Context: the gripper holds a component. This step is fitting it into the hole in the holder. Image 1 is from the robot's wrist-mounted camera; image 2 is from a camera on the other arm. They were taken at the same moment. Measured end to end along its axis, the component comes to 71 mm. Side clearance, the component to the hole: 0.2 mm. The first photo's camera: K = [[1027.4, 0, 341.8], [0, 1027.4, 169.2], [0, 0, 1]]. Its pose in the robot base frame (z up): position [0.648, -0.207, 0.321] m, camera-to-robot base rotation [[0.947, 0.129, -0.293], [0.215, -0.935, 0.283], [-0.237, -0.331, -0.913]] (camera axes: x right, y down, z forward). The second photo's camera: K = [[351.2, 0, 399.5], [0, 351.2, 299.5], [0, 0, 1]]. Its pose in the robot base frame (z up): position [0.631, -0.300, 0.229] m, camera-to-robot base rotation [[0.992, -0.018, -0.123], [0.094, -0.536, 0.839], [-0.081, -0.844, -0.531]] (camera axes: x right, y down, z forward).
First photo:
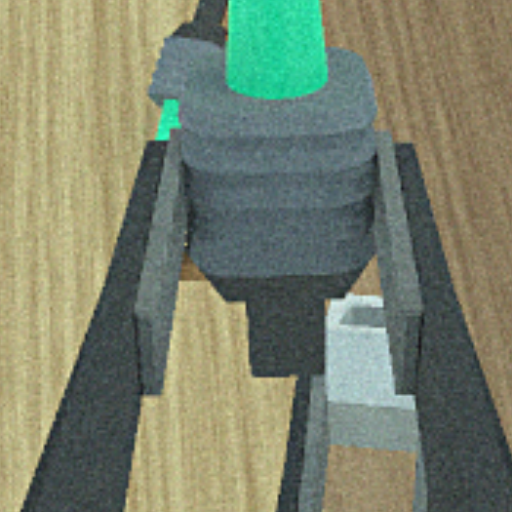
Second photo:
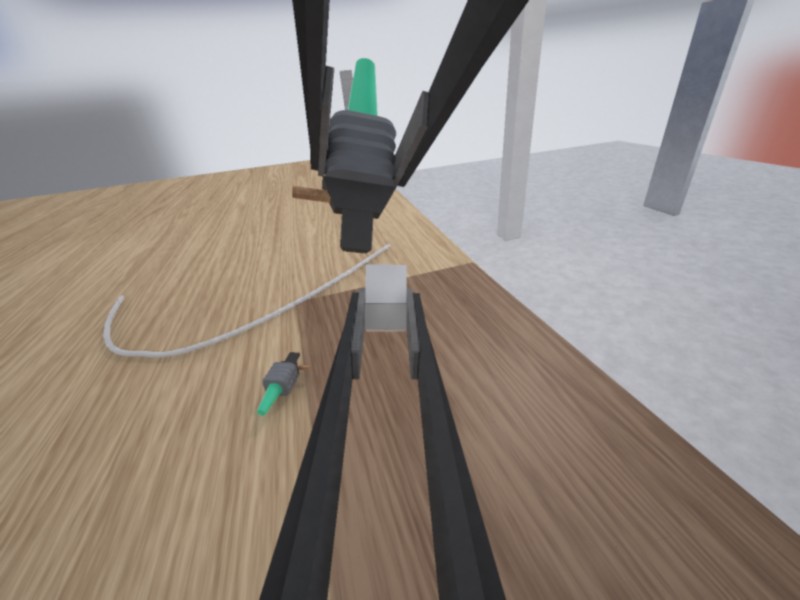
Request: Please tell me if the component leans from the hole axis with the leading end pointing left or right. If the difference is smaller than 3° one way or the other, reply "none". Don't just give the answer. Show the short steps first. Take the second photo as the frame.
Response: Leading end at (355, 250)
50 mm back along its center line: (362, 117)
If it were straight, that would be at (358, 117)
The difference has a component of 4.2 px right
At about 2.79 px/mm, that's 4.2 / 2.79 = 1.5 mm
Its rear end leans asin(1.5 / 50) = 2° that way, so its leading end points left
=> none
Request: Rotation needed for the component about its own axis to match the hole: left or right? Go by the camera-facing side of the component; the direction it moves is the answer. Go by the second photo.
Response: Left
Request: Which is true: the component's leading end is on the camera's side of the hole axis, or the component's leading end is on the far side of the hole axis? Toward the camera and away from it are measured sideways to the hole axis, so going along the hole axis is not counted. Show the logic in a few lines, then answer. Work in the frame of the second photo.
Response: The second photo: leading end at (355, 250), hole at (386, 267)
The first photo: leading end at (288, 365), hole at (376, 314)
Let g be the gap along the axis, d the offset away from the second photo's camera, and s the offset to the right in the second photo
s ≈ -11.2 mm
In the second photo it looks 5.6 mm out along the axis: 0.97 g - 0.25 d - 0.01 s = 5.6
In the first photo it looks -7.0 mm out along the axis: 0.79 g + 0.61 d - 0.06 s = -7.0
Solving: g = 1.8 mm, d = -14.9 mm
=> Camera's side
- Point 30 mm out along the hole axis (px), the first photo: (372, 142)
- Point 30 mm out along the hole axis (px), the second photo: (386, 194)
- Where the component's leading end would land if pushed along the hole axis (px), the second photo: (355, 255)
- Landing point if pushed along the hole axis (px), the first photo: (289, 375)
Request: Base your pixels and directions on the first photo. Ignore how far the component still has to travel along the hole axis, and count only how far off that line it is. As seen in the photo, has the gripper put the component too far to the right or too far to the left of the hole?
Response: It has put it too far to the left.
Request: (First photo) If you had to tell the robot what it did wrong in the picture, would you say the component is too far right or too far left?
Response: I'd say it's too far left.
